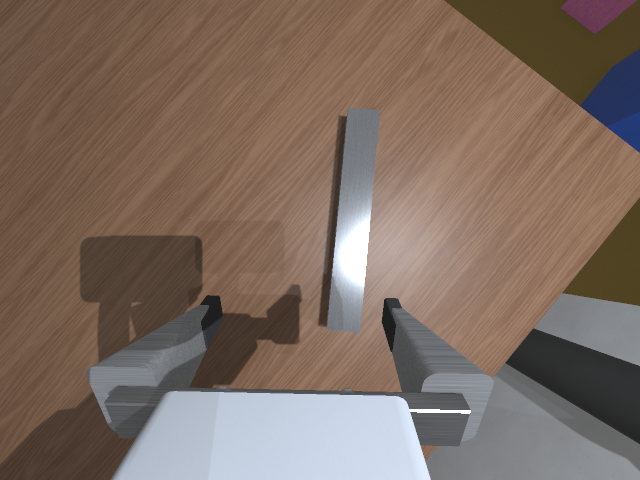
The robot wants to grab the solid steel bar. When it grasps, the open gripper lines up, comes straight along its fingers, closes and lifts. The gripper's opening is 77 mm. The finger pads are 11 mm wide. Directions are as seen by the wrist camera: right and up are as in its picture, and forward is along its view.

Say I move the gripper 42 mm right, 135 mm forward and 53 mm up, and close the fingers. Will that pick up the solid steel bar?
Yes

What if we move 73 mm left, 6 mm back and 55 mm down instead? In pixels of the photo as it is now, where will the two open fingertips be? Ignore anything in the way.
[59, 431] and [226, 435]

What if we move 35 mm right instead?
[294, 307] and [455, 310]

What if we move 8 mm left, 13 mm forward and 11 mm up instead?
[216, 279] and [361, 282]

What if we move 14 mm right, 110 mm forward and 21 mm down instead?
[283, 298] and [368, 300]
